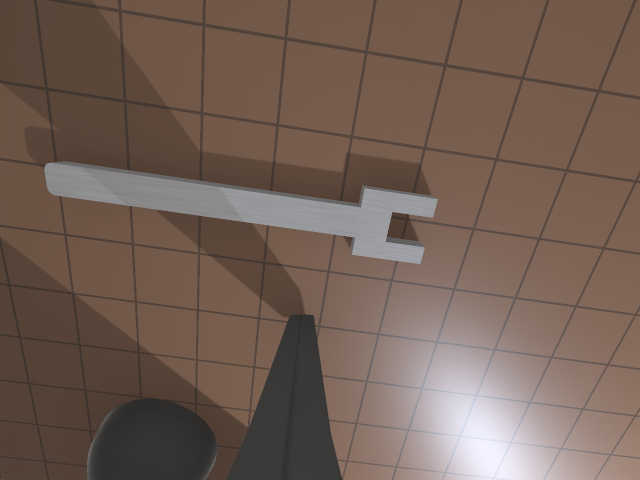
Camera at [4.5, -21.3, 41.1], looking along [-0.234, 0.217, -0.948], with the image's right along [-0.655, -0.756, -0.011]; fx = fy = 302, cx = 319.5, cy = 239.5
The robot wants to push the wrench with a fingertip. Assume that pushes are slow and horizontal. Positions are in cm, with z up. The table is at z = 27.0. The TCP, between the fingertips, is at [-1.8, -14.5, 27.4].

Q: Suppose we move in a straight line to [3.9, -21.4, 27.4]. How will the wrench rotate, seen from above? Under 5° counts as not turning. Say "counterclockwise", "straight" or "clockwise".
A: counterclockwise

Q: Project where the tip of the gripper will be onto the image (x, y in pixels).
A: [334, 146]

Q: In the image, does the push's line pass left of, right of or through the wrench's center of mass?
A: Right of it
